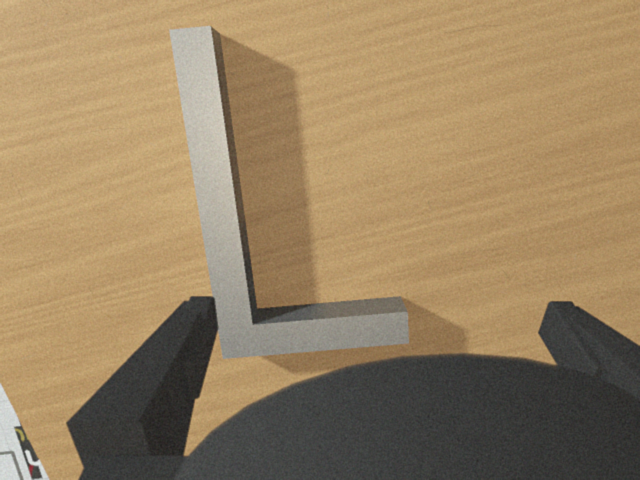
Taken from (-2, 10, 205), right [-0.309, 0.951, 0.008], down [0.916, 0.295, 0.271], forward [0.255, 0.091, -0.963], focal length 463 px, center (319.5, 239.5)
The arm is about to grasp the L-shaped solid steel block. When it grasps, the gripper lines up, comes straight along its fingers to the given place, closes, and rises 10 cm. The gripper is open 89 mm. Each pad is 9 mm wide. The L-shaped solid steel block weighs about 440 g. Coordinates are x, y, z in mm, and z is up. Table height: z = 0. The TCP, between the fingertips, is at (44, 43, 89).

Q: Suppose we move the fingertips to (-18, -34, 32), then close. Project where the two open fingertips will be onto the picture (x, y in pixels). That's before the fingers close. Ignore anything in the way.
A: (77, 21) and (337, 27)

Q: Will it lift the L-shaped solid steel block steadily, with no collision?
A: No
